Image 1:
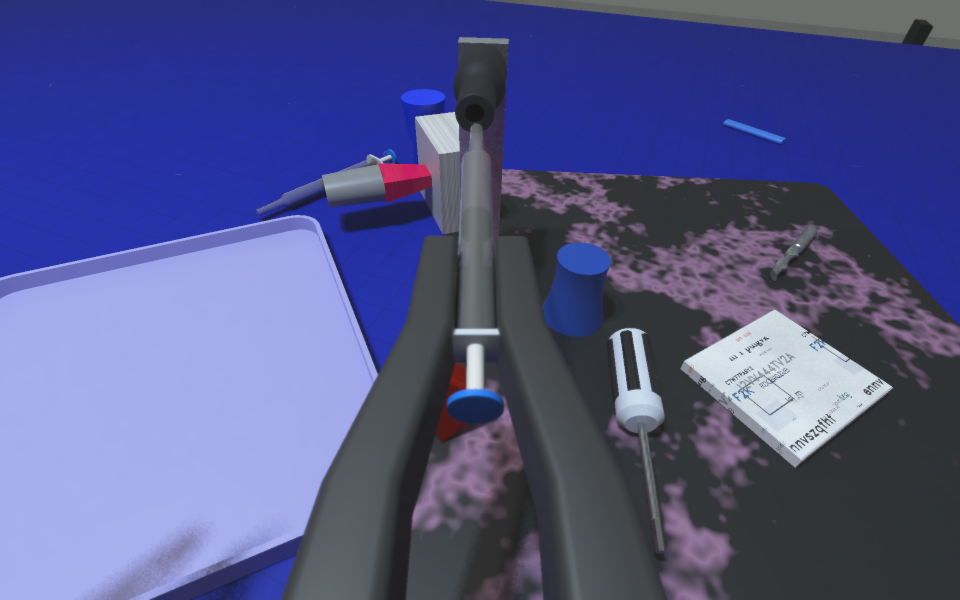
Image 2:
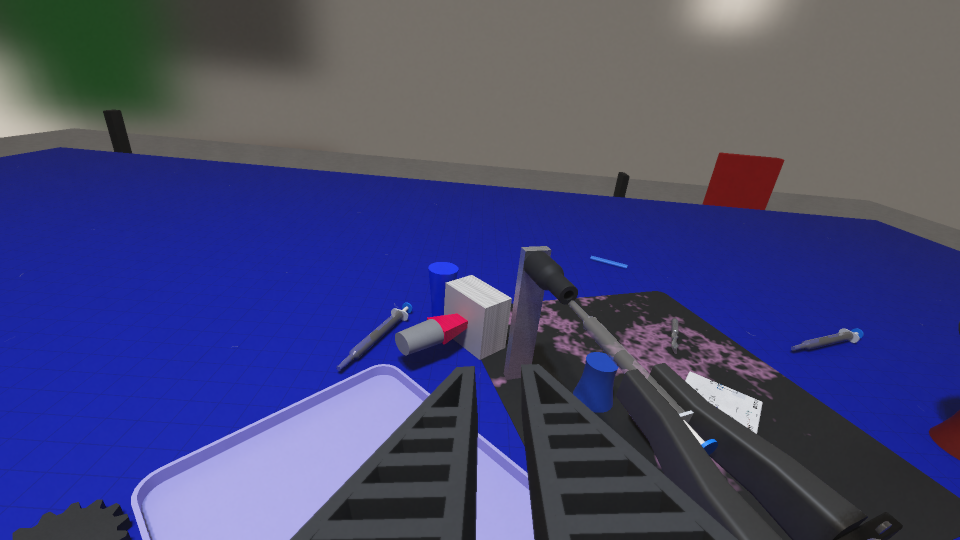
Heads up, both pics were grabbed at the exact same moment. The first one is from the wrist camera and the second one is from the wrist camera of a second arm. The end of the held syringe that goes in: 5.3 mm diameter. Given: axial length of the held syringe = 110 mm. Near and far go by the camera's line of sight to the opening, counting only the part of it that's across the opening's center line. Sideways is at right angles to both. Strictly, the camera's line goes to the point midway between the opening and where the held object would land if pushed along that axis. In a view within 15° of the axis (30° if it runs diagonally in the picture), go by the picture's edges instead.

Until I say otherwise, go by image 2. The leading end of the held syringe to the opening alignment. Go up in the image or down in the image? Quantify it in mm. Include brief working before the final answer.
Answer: Tip at [571, 303], opening at [568, 295]
Gap along the axis ≈ 3.3 mm
Pushed straight in, it lands at [569, 300]
Its miss has a component of 3.5 px down in the image
Scale that way ≈ 1.57 px/mm
Offset = 3.5 / 1.57 = 2.2 mm
So: 2.2 mm up

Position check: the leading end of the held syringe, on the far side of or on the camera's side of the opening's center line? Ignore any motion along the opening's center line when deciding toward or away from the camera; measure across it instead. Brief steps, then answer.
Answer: Image 2: tip at [571, 303], opening at [568, 295]
Image 1: tip at [476, 129], opening at [474, 114]
Let g be the gap along the axis, d the offset away from image 2's camera, and s the offset downward in image 2
s ≈ 2.3 mm
In image 2 it looks 4.7 mm out along the axis: 0.67 g + 0.74 d = 4.7
In image 1 it looks 1.6 mm across the axis (right is positive): 0.84 d - 0.54 s = 1.6
Solving: g = 3.3 mm, d = 3.4 mm
So: far side

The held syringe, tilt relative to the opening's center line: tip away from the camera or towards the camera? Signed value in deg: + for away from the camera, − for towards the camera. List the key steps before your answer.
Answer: If it were straight, the held syringe would be seen about 43° from end-on
It's seen about 50° from end-on
Its back end leans 50 - 43 = 7° away from the camera, so its tip points towards the camera
So: -7

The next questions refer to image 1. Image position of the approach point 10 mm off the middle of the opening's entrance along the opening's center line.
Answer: [472, 125]

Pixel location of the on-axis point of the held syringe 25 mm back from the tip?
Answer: [476, 169]

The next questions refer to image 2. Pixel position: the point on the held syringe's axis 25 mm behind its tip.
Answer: [594, 327]

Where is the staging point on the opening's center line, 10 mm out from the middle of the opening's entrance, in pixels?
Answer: [576, 303]

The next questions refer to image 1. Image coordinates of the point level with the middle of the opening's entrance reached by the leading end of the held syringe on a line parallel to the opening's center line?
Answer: [477, 125]
